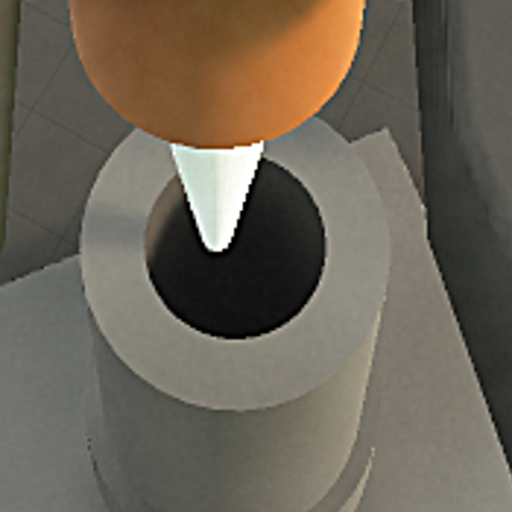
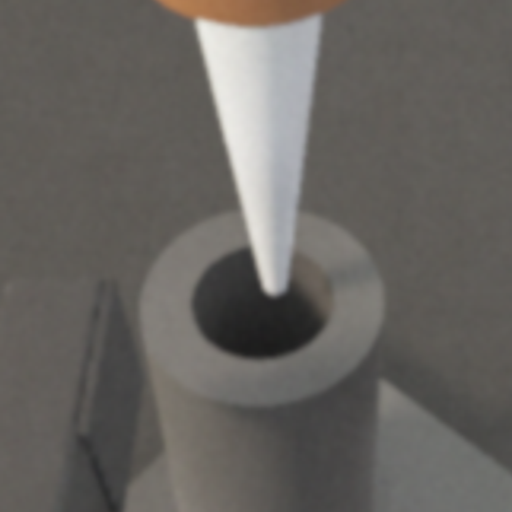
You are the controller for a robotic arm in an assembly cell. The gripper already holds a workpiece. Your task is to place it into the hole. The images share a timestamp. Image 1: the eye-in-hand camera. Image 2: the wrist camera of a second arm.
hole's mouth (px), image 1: [235, 243]
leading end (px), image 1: [216, 236]
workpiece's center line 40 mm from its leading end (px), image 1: [216, 42]
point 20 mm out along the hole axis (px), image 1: [236, 157]
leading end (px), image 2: [275, 284]
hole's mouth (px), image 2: [262, 300]
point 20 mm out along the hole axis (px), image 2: [254, 179]
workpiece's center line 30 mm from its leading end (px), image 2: [263, 88]
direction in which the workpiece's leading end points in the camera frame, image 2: [-0.04, 0.67, 0.75]
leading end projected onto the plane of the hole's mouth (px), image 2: [276, 294]
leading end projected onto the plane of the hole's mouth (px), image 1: [216, 243]
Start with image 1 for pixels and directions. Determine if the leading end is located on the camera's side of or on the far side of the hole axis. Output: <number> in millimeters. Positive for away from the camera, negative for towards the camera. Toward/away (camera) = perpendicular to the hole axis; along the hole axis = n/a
-0.1
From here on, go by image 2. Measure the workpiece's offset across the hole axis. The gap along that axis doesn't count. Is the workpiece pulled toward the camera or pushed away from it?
pushed
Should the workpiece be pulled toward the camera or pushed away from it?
pulled
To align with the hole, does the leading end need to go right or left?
left
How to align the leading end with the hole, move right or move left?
left
